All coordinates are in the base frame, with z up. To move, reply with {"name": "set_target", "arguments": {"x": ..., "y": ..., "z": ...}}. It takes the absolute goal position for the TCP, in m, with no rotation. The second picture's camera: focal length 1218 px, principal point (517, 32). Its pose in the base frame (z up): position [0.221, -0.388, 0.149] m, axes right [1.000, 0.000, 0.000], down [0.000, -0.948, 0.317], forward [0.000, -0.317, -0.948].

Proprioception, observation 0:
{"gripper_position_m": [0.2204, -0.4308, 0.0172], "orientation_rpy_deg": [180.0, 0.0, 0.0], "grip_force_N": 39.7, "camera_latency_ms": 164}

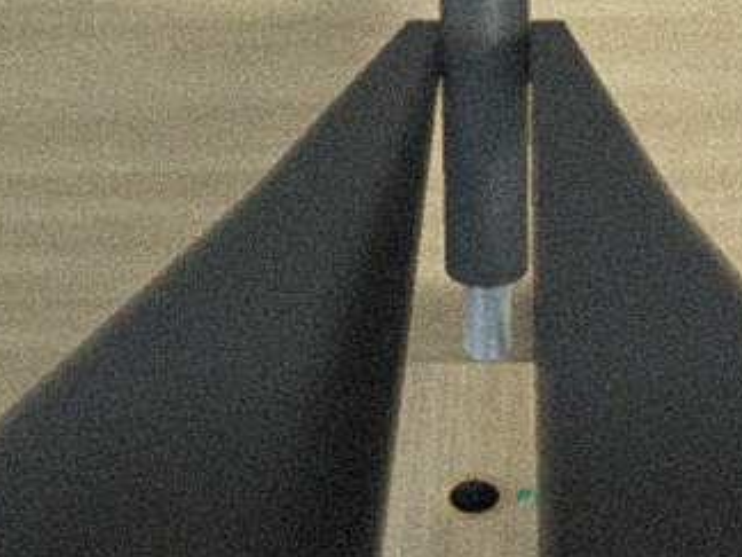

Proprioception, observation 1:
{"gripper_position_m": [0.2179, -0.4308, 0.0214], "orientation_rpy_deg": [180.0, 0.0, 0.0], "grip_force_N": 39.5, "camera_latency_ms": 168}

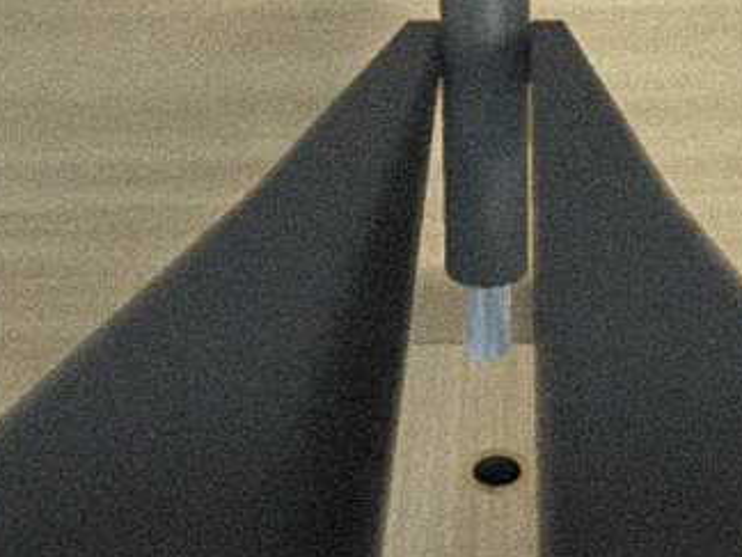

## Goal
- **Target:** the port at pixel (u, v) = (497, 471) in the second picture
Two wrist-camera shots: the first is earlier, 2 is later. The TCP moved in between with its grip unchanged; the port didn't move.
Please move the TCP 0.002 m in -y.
{"name": "set_target", "arguments": {"x": 0.2179, "y": -0.4328, "z": 0.0214}}
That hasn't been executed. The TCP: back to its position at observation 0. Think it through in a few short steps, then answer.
Now at [0.2179, -0.4308, 0.0214]
Move by [0.0025, 0.0000, -0.0042]
x: 0.2179 + 0.0025 = 0.2204
y: -0.4308 + 0.0000 = -0.4308
z: 0.0214 - 0.0042 = 0.0172
=> {"name": "set_target", "arguments": {"x": 0.2204, "y": -0.4308, "z": 0.0172}}
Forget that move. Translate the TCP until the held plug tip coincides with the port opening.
{"name": "set_target", "arguments": {"x": 0.2190, "y": -0.4430, "z": 0.0270}}
